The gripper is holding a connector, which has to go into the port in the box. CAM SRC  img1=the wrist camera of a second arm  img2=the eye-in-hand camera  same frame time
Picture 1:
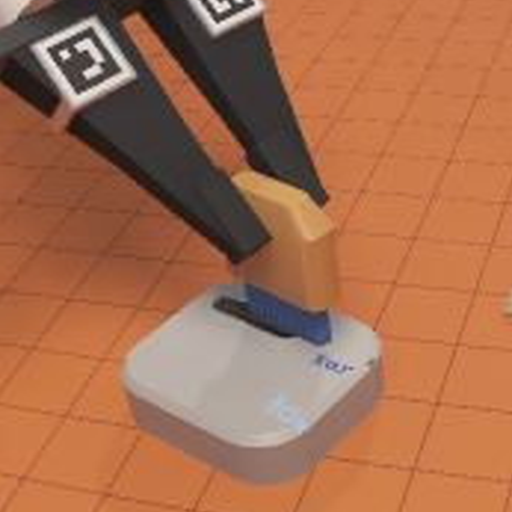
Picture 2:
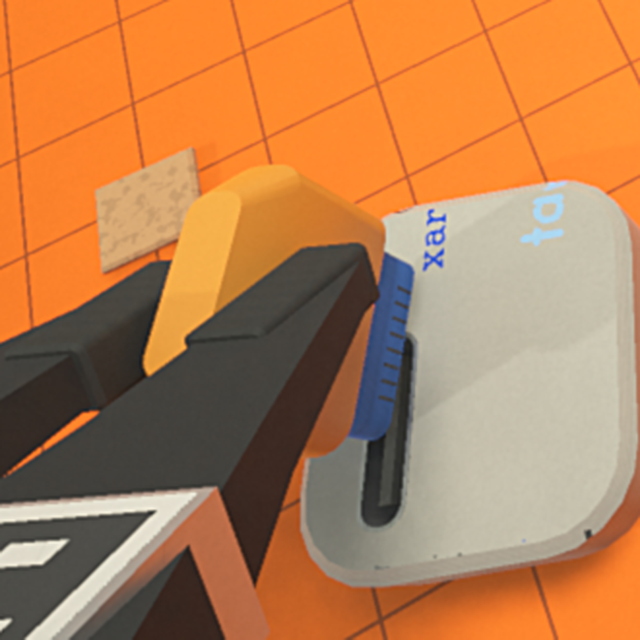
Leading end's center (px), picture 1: [289, 324]
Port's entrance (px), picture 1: [255, 316]
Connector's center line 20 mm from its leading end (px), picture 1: [278, 252]
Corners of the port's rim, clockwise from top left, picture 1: [209, 306], [224, 294], [303, 326], [288, 340]
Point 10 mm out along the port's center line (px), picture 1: [249, 282]
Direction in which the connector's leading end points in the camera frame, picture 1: [0.05, 0.82, 0.58]
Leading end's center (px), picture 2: [386, 347]
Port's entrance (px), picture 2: [388, 426]
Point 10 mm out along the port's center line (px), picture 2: [345, 417]
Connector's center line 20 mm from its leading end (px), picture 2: [295, 315]
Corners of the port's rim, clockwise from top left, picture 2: [377, 339], [415, 332], [400, 522], [358, 529]
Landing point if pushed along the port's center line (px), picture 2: [393, 350]
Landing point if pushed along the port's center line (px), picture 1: [290, 329]

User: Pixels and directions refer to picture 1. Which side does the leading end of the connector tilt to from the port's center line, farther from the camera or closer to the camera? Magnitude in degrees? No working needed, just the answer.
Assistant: 0°

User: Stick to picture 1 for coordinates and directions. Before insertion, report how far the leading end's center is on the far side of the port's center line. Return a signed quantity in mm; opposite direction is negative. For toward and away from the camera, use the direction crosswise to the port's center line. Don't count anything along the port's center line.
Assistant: -7

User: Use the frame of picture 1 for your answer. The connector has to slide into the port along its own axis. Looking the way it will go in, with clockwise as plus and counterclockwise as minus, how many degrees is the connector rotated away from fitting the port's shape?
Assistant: +5°

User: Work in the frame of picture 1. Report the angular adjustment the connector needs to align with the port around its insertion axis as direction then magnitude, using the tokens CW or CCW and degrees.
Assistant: CCW 5

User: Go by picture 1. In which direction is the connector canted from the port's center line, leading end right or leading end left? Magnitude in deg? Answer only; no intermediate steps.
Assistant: 0°

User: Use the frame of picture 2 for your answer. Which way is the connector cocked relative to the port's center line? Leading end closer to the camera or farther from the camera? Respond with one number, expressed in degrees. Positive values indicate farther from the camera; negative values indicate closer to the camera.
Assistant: 0

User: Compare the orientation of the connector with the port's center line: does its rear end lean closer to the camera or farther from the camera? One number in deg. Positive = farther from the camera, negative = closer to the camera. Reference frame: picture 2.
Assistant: 0

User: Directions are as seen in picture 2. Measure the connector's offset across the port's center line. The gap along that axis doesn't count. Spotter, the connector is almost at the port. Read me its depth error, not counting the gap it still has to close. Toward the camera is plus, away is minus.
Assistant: -4 mm

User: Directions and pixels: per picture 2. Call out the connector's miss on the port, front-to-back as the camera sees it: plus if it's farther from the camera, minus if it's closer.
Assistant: +4 mm
